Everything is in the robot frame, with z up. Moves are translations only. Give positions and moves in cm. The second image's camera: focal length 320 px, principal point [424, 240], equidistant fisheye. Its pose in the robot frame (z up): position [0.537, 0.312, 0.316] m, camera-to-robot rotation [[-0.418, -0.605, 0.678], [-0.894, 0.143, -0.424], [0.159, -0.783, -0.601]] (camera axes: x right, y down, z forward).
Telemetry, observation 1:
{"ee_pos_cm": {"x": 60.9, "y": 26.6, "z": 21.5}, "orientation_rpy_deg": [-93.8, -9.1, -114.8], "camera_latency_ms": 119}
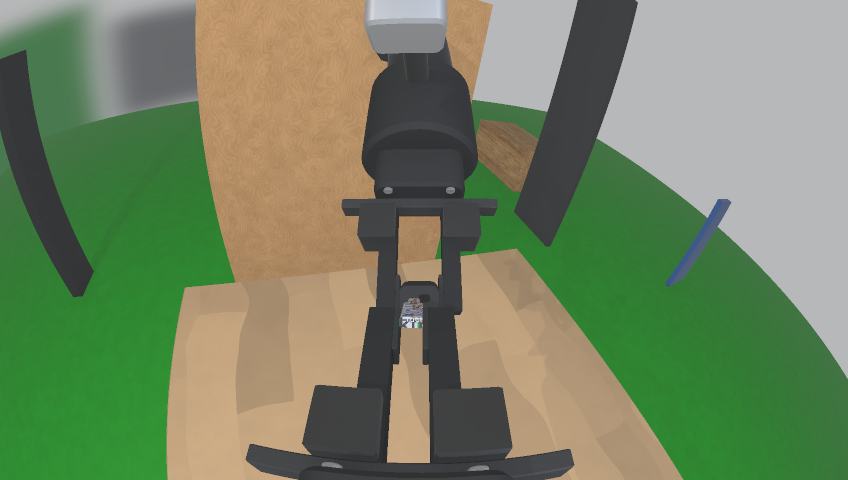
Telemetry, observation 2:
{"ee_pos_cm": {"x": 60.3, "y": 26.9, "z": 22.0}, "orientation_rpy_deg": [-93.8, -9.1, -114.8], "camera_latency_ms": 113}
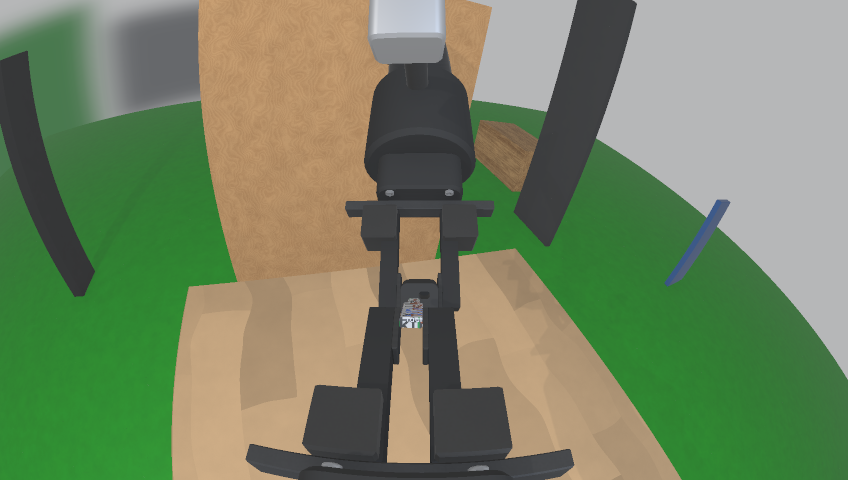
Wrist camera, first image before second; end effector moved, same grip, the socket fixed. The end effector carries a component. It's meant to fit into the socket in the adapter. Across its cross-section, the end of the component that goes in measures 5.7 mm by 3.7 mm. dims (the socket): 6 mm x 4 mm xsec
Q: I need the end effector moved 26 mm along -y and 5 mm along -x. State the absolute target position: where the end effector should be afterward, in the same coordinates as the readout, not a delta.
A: {"x": 59.8, "y": 24.3, "z": 22.0}
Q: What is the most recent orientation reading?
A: [-93.8, -9.1, -114.8]
